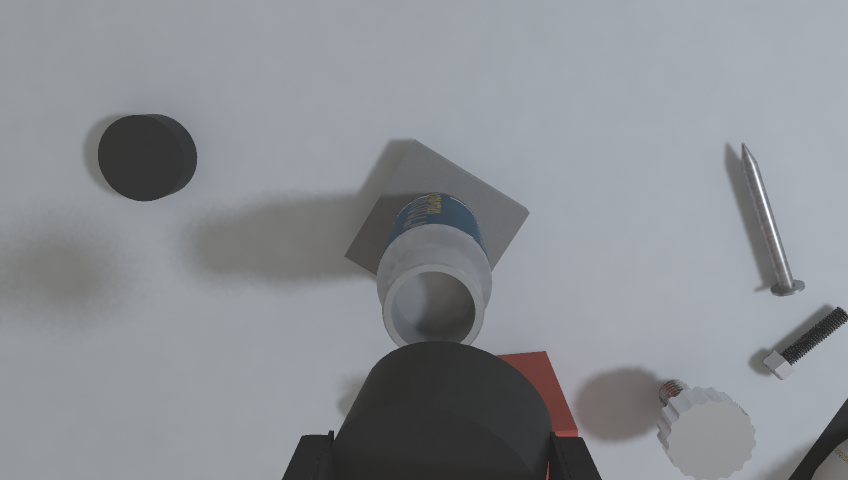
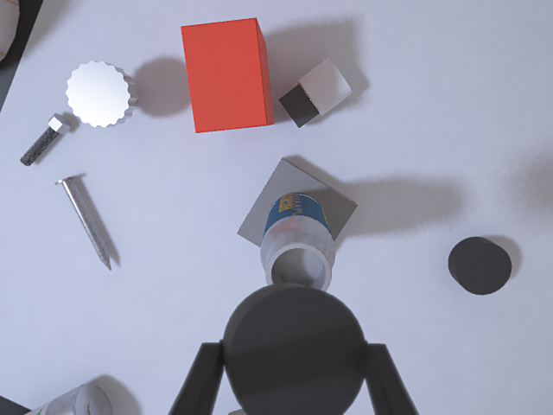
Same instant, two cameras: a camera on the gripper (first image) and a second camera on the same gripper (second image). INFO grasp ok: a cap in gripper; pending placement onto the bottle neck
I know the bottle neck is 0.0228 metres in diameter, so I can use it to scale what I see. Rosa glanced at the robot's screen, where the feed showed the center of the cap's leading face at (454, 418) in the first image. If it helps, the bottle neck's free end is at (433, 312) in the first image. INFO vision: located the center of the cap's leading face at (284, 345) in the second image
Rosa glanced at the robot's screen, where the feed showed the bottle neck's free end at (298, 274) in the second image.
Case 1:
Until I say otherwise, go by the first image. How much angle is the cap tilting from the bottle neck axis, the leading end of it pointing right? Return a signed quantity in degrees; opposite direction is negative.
14

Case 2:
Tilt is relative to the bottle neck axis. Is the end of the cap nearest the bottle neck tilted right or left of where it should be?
right

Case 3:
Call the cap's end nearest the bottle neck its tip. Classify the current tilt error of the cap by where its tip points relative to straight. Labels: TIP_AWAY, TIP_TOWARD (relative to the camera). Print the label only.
TIP_TOWARD

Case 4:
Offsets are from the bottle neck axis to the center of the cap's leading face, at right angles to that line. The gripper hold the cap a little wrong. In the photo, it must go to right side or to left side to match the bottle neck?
Left side

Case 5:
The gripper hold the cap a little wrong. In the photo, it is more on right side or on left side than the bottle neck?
Right side
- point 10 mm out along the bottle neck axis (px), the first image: (432, 327)
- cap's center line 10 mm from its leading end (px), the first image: (438, 469)
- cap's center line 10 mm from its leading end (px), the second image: (295, 355)
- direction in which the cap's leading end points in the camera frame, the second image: [-0.22, 0.08, 0.97]
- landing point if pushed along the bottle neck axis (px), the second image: (287, 273)
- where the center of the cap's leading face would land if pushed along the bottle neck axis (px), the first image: (450, 314)
